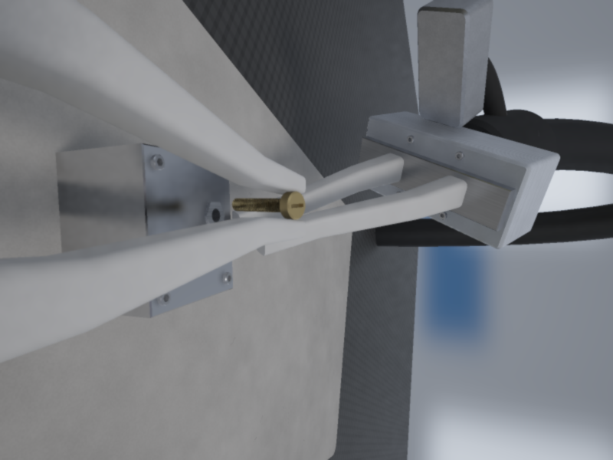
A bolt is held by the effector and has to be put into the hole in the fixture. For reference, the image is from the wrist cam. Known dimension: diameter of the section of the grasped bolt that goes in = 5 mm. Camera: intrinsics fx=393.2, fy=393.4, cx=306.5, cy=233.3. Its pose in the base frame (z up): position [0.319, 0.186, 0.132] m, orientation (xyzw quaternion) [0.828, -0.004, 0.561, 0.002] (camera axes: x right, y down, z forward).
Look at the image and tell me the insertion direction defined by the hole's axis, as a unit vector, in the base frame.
[0.00, 0.00, -1.00]
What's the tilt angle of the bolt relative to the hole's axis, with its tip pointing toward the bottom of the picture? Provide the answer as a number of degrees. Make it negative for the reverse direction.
-2
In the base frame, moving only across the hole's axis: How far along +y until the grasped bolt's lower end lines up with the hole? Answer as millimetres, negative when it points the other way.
-4
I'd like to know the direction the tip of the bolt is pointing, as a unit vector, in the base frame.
[0.27, 0.05, -0.96]
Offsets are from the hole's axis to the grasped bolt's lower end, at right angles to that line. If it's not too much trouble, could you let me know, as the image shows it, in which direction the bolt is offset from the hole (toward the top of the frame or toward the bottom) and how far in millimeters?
Toward the top of the frame, 4 mm
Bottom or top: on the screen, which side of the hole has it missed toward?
top
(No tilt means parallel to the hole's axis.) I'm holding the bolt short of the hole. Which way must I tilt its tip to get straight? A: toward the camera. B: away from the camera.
A
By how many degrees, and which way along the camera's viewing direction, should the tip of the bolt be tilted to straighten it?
16° toward the camera
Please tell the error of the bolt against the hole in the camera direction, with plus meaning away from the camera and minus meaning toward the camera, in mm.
-3 mm
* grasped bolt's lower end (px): (236, 204)
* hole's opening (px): (216, 215)
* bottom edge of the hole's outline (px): (216, 222)
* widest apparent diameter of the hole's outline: 14 px
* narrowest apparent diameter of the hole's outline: 8 px
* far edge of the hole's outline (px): (220, 215)
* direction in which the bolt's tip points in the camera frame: [-0.79, -0.06, 0.61]
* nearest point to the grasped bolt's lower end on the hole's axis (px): (241, 215)
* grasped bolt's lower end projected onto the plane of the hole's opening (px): (210, 205)
